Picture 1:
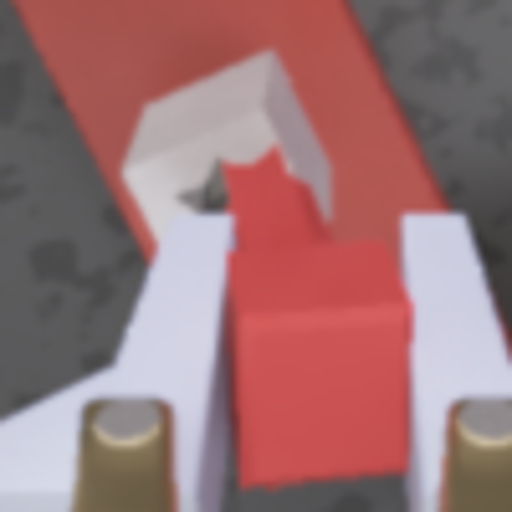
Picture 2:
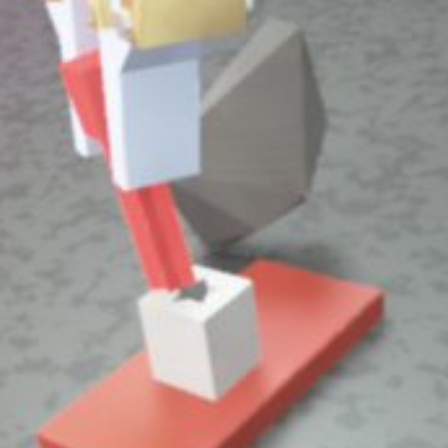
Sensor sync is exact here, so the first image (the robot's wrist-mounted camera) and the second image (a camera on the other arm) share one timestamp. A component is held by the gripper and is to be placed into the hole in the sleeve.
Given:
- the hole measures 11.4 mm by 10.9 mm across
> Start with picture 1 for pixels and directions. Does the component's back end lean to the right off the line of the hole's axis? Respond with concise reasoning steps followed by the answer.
Leading end at (262, 188)
30 mm back along its center line: (297, 300)
If it were straight, that would be at (243, 325)
The difference has a component of 49.4 px to the right
At about 10.93 px/mm, that's 49.4 / 10.93 = 4.5 mm
Its back end leans asin(4.5 / 30) = 9° that way, so its leading end points to the left
Answer: Yes
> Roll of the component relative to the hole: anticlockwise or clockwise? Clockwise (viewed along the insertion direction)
Clockwise
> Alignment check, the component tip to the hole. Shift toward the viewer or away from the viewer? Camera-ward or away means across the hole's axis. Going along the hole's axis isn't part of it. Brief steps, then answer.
Picture 1: leading end at (262, 188), hole at (225, 205)
Picture 2: leading end at (175, 282), hole at (195, 291)
Let g be the gap along the axis, d the offset away from picture 1's camera, and s the offset to the right in picture 1
s ≈ 3.7 mm
In picture 1 it looks -2.5 mm out along the axis: 0.42 g + 0.91 d - 0.02 s = -2.5
In picture 2 it looks 2.4 mm out along the axis: 0.87 g + 0.1 d + 0.49 s = 2.4
Solving: g = 1.0 mm, d = -3.1 mm
Answer: Away
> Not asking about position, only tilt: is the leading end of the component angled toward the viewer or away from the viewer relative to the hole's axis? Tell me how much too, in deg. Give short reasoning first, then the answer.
Leading end at (262, 188)
30 mm back along its center line: (297, 300)
If it were straight, that would be at (243, 325)
The difference has a component of 30.6 px toward the viewer
At about 10.22 px/mm, that's 30.6 / 10.22 = 3.0 mm
Its back end leans asin(3.0 / 30) = 6° that way, so its leading end points away from the viewer
Answer: Away, 6 degrees
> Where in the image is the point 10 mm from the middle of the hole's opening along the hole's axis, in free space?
(217, 246)
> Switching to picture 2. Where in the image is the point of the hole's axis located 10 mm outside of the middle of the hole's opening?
(188, 249)
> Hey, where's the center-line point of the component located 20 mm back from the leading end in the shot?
(147, 195)
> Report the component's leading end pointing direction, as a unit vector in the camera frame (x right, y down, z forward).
[0.27, 0.86, 0.44]
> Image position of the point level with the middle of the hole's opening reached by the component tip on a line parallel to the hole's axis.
(176, 287)
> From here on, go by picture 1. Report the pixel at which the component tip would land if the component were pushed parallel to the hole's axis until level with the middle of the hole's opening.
(262, 184)
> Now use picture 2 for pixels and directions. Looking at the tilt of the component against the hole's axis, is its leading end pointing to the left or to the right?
Right
